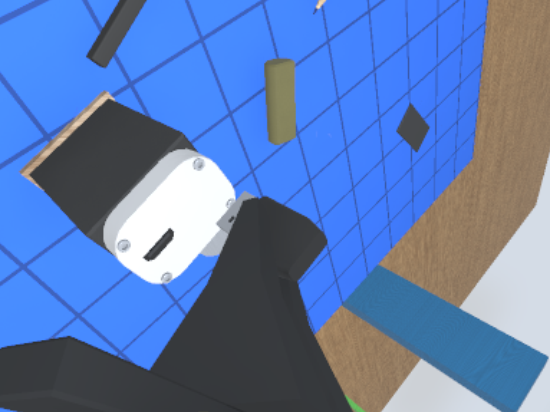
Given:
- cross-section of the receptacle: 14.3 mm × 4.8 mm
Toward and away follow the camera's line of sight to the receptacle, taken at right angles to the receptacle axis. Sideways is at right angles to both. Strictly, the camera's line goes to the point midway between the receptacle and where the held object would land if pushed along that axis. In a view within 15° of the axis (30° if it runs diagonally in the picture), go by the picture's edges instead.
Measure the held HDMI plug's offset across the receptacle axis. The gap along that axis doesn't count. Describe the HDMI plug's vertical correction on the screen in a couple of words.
Move it down
